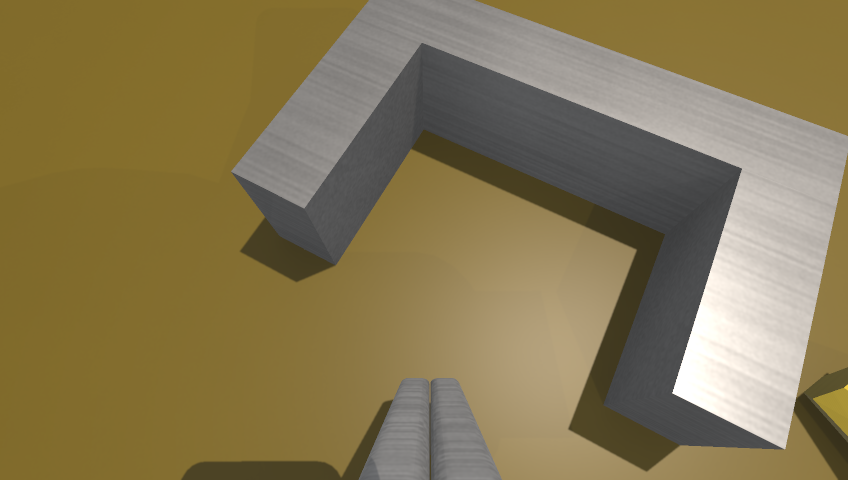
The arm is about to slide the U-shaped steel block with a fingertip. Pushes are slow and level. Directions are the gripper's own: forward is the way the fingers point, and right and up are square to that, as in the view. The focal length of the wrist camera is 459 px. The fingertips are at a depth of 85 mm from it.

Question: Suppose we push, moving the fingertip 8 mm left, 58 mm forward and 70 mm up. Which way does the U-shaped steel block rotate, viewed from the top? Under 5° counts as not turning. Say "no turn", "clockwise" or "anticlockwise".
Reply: clockwise
